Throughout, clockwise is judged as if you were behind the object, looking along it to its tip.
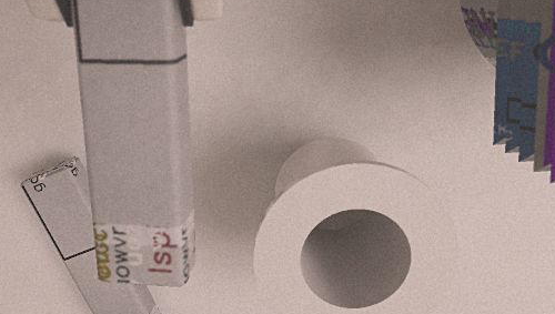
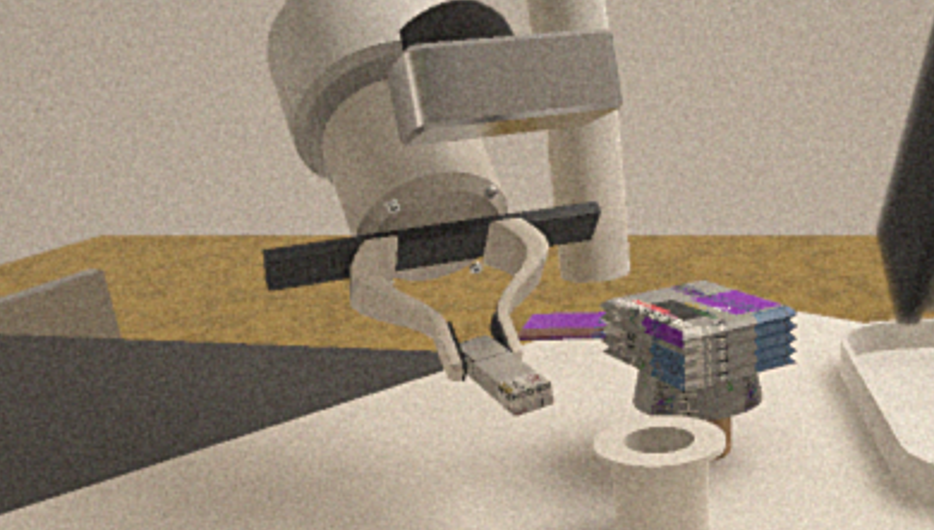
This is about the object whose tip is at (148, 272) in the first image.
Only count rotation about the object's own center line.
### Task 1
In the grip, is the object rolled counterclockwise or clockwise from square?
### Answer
Clockwise
